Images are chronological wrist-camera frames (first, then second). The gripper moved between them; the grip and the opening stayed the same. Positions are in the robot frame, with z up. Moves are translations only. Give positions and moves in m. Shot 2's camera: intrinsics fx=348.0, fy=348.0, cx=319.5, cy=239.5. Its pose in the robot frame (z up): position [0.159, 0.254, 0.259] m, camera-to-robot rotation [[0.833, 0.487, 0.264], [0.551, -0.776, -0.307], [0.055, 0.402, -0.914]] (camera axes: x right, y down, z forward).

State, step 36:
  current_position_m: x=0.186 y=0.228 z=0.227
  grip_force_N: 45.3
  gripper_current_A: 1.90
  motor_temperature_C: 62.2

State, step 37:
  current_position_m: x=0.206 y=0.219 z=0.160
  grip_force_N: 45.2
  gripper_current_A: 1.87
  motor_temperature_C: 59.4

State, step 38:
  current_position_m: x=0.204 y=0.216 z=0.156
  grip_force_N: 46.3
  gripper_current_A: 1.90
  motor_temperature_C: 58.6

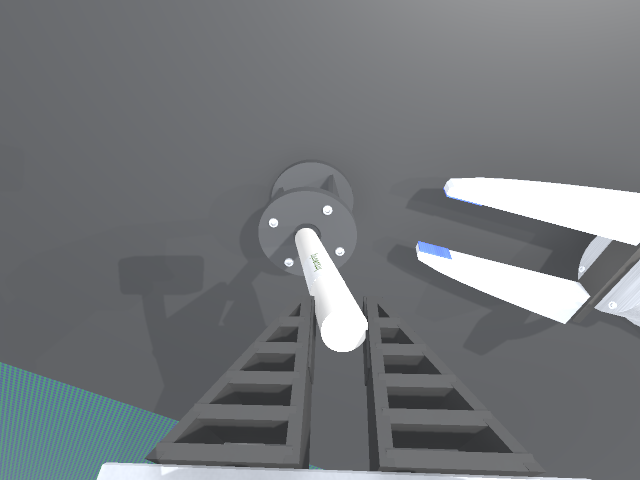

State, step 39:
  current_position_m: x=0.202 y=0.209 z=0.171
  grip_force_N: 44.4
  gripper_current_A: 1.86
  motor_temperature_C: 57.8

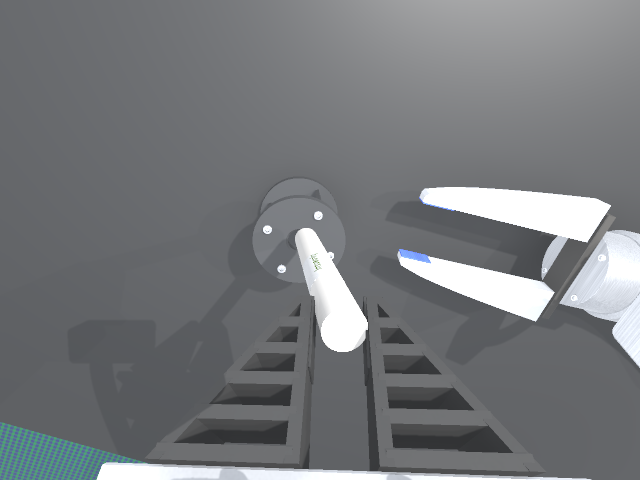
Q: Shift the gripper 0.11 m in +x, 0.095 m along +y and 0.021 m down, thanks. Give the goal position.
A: x=0.312 y=0.304 z=0.150

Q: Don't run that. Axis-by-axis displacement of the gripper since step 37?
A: x=-0.004 y=-0.010 z=0.011

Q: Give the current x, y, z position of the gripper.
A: x=0.202 y=0.209 z=0.171
